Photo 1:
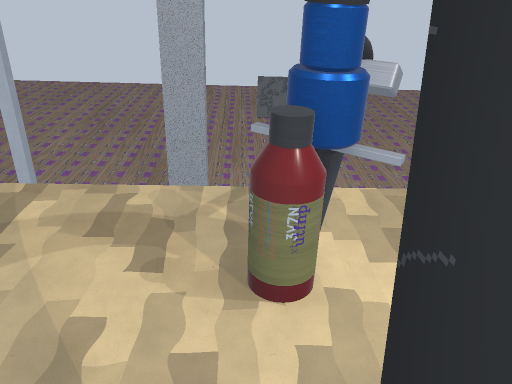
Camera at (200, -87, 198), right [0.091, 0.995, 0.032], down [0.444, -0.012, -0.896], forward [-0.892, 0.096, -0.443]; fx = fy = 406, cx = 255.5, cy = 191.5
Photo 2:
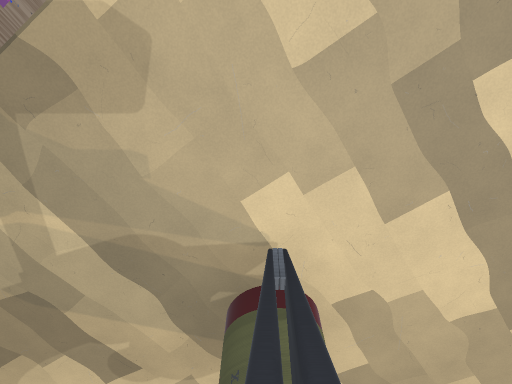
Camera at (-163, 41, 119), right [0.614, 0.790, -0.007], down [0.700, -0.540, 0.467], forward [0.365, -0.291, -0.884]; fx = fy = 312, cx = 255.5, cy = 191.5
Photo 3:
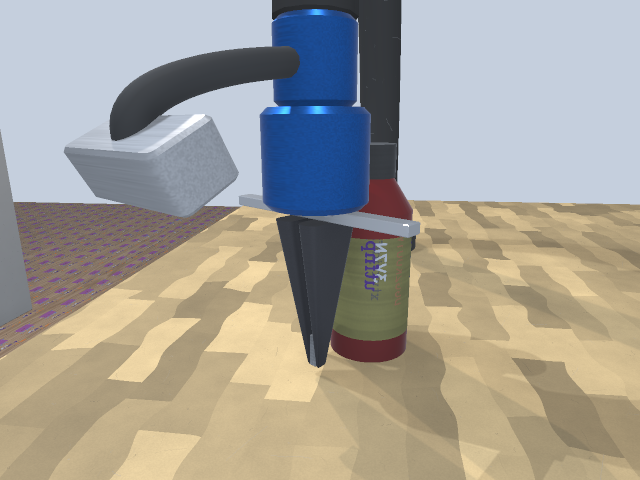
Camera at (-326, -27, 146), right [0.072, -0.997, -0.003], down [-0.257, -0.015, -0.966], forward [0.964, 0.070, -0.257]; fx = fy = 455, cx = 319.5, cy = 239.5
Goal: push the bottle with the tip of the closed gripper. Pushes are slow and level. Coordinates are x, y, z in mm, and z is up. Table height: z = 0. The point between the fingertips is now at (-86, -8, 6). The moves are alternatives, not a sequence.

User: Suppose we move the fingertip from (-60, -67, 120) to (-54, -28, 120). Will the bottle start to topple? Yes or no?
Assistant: Yes

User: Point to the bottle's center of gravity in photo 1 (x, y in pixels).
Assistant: (284, 216)

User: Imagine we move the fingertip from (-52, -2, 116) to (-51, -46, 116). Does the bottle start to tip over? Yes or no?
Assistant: Yes

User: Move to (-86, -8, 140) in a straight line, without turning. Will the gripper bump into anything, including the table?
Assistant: No.

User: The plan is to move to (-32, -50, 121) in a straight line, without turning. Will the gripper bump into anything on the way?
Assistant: Yes.

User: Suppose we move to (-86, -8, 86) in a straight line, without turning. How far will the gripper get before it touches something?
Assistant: All the way

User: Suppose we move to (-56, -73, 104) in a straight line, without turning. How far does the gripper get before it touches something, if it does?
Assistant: About 16 mm
